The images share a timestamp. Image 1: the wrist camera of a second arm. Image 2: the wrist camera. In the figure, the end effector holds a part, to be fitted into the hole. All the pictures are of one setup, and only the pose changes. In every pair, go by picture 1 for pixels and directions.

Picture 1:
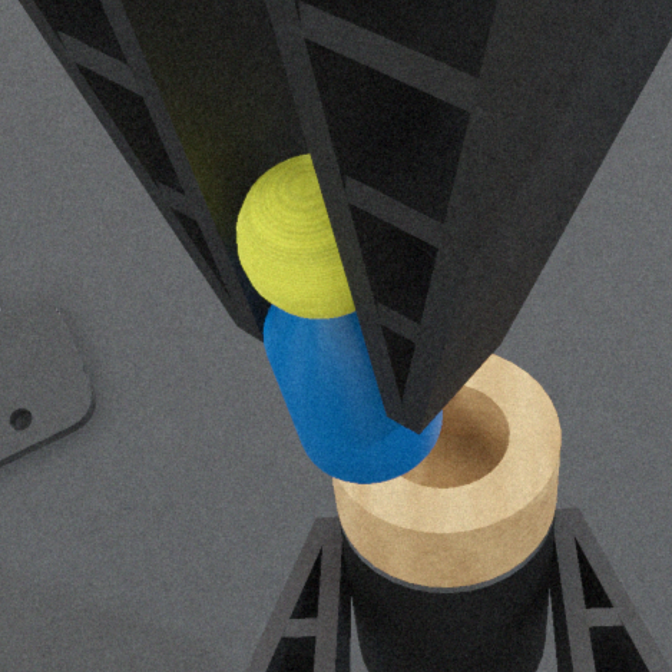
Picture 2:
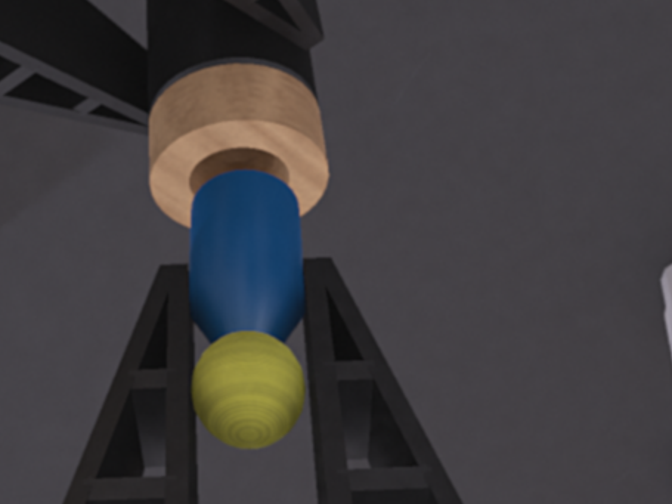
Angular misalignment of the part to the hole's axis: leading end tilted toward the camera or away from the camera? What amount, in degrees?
9° away
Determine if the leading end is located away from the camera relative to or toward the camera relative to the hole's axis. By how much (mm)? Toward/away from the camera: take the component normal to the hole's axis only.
7.2 mm toward

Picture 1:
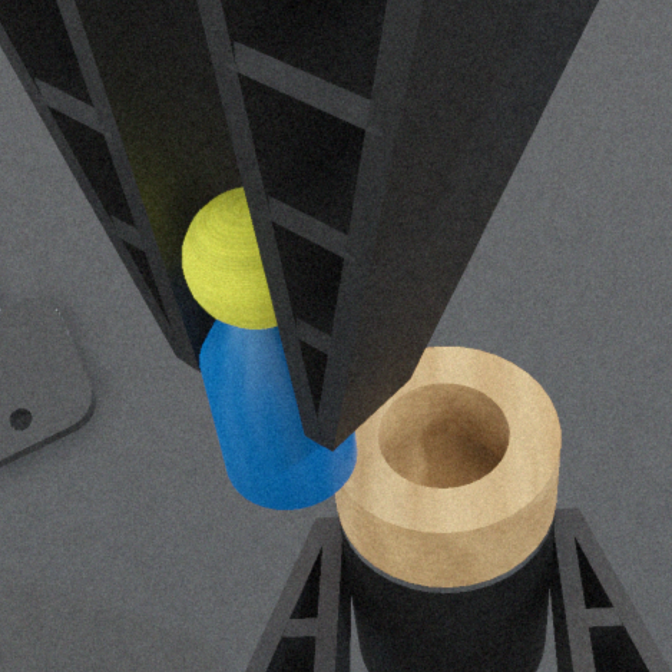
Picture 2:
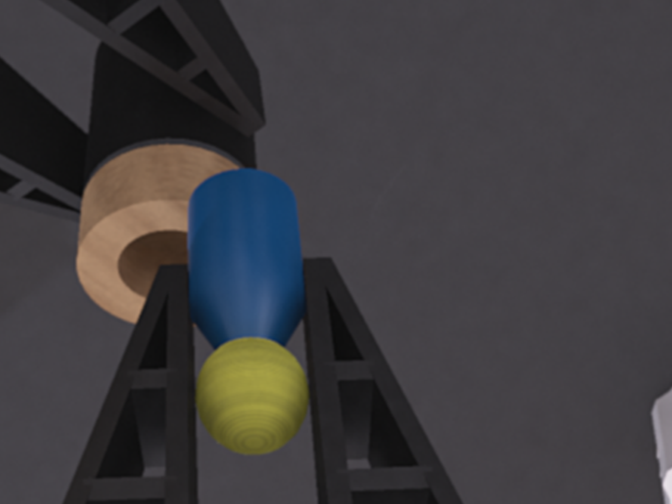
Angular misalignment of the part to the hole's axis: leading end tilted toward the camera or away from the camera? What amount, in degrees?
0°
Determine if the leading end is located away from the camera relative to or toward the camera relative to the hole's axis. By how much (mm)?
2.0 mm toward
